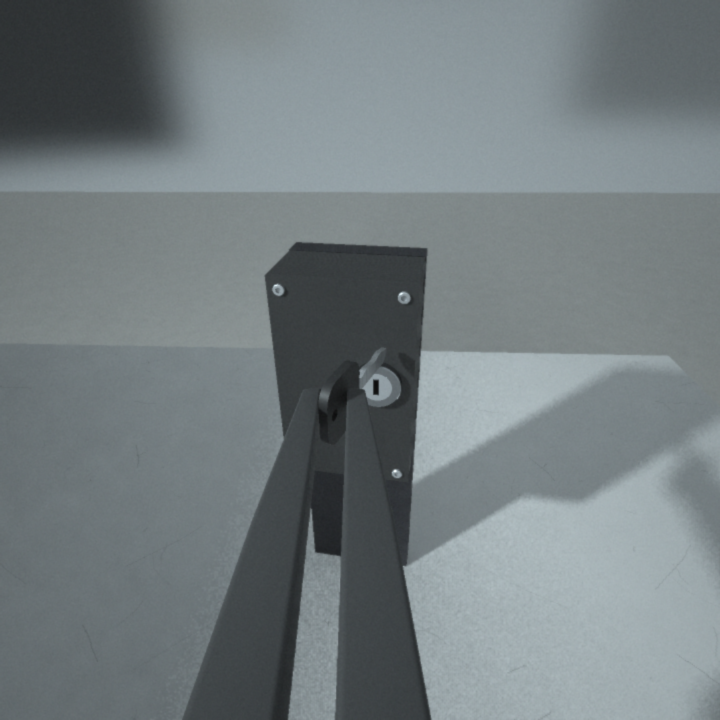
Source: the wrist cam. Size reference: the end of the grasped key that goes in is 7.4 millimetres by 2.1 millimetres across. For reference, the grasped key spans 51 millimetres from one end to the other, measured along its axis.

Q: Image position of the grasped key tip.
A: (384, 350)
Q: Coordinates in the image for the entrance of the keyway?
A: (376, 387)
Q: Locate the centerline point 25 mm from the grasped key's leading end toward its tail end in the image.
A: (357, 381)
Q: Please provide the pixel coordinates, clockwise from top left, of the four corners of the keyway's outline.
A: (373, 379), (379, 379), (379, 395), (373, 394)
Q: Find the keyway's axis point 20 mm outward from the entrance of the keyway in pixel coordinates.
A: (368, 415)
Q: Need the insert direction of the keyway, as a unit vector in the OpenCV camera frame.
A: [0.18, -0.50, 0.85]
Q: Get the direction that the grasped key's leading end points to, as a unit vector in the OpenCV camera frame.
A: [0.41, -0.46, 0.78]
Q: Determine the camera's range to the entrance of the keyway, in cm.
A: 20.1 cm
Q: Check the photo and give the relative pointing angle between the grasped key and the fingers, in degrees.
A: 25
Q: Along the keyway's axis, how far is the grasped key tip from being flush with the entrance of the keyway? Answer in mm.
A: 2.0 mm
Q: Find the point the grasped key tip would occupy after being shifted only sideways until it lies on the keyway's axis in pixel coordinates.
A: (375, 389)
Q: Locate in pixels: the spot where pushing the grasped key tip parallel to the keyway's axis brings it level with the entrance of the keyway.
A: (384, 347)
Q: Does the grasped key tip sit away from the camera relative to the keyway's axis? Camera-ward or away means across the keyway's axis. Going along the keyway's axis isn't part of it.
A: no
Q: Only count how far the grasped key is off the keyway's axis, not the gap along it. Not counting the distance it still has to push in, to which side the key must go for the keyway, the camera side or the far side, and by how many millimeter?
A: To the far side, 19.5 mm.
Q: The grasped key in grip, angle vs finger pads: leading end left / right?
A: right
